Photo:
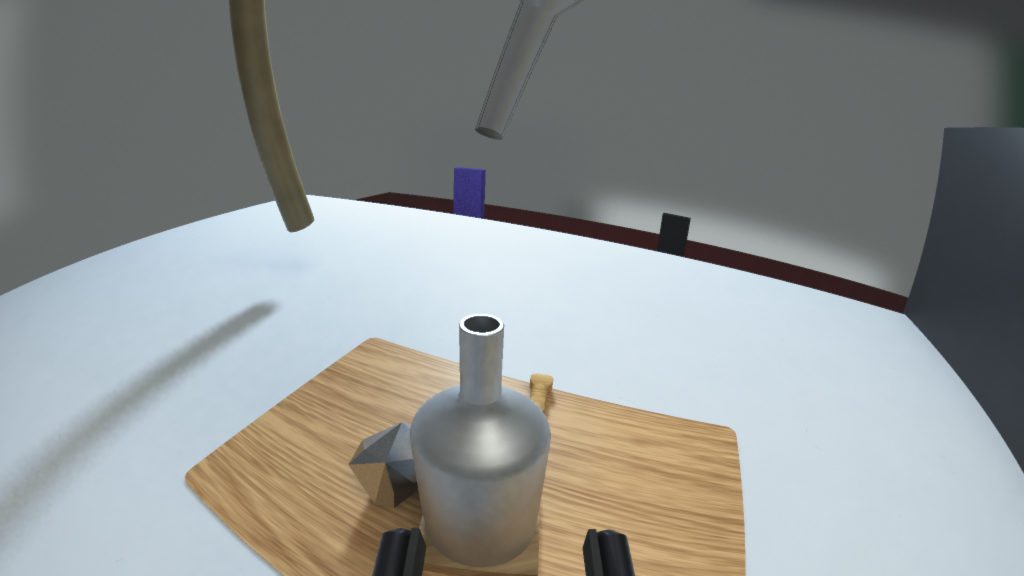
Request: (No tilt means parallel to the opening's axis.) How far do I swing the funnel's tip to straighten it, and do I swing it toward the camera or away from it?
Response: 13°, toward the camera
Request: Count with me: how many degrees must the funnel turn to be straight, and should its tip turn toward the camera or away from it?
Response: 13 degrees, toward the camera.
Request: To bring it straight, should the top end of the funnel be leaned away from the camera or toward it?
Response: Lean it 13 degrees away from the camera.
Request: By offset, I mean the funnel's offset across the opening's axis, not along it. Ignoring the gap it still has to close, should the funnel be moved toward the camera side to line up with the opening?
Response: Yes
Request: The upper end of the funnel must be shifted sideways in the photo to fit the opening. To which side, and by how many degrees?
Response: Left, 17°
